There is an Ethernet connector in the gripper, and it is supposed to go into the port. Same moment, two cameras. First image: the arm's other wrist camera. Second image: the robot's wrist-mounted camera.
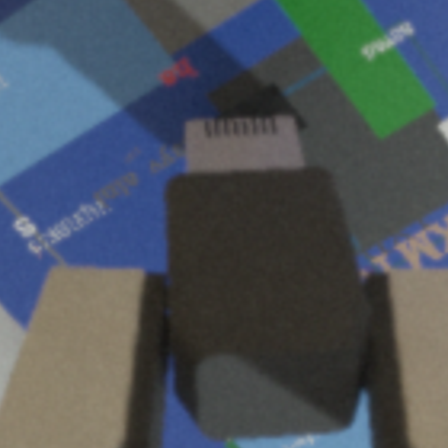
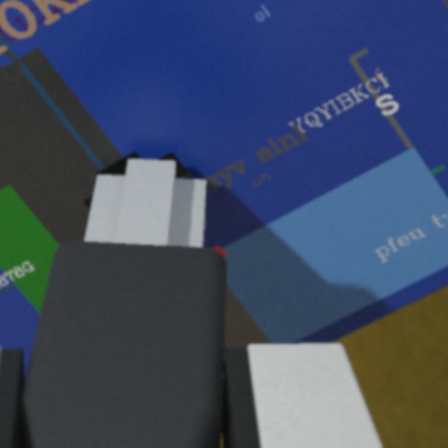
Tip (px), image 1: (239, 144)
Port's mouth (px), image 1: (246, 131)
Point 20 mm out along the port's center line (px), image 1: (252, 236)
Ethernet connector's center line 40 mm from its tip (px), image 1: (275, 379)
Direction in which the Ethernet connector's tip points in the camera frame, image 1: [-0.12, -0.35, 0.93]
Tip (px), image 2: (151, 201)
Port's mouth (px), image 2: (144, 198)
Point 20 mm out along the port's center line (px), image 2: (137, 314)
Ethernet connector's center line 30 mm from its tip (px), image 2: (126, 399)
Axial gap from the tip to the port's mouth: 2 mm
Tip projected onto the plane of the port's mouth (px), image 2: (152, 193)
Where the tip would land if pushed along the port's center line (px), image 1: (239, 137)
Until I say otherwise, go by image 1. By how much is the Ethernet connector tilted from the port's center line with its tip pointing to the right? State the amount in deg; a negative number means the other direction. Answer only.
-2.8
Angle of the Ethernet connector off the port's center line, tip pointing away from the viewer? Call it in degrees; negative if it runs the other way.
+1.5
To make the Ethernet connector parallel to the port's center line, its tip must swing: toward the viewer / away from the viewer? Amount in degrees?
Toward, 1.5°
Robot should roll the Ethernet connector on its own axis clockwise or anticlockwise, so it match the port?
anticlockwise
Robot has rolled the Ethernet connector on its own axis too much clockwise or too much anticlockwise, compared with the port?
clockwise
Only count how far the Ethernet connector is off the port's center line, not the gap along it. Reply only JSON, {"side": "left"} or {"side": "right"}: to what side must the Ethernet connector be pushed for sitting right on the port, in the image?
{"side": "right"}
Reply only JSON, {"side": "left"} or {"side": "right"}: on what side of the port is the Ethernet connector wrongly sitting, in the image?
{"side": "left"}
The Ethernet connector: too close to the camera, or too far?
Too far
